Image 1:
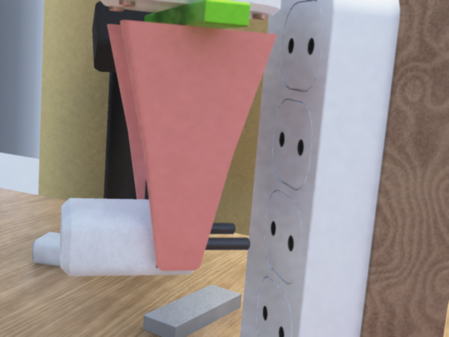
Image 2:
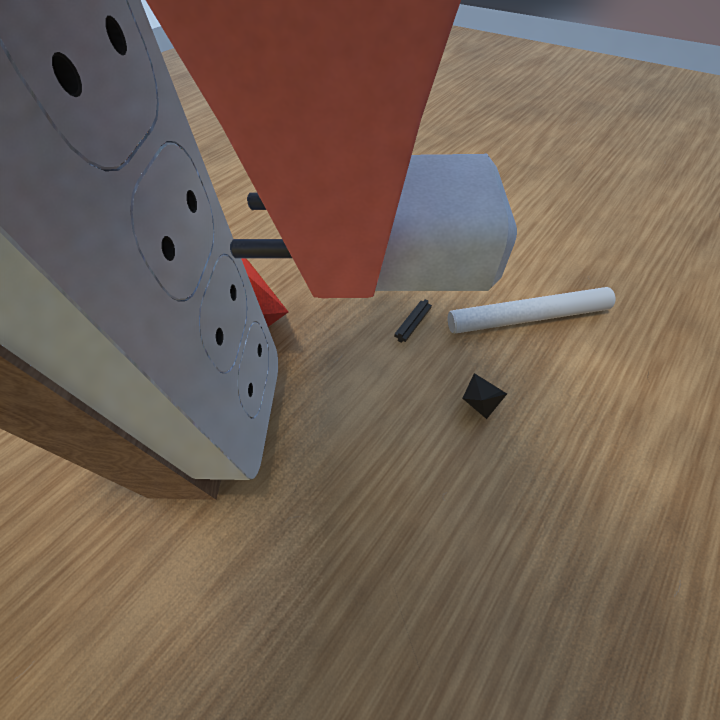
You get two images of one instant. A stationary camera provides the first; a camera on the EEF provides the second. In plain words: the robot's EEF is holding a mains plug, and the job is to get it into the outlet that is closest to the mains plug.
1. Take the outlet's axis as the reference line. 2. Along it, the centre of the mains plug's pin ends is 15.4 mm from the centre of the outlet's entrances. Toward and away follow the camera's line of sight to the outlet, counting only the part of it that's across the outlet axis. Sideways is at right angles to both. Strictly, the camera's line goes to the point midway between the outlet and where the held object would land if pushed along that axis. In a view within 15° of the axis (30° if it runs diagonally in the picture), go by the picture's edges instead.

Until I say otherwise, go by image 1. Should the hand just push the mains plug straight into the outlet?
Yes. It's lined up and straight, so push it straight in.
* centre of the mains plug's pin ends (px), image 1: (241, 235)
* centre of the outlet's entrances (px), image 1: (281, 235)
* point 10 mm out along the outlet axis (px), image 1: (255, 235)
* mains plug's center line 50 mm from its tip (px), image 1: (99, 235)
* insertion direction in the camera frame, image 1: [0.96, 0.03, 0.26]
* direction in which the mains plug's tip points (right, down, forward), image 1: [0.96, 0.03, 0.26]
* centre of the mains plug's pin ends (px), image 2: (241, 223)
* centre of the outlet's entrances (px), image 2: (180, 223)
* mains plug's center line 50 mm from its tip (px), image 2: (443, 222)
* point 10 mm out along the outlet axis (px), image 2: (220, 223)
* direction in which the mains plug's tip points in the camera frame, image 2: [-1.00, -0.01, 0.04]
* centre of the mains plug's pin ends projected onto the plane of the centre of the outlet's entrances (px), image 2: (181, 224)
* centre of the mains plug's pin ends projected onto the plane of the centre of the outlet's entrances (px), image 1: (281, 236)
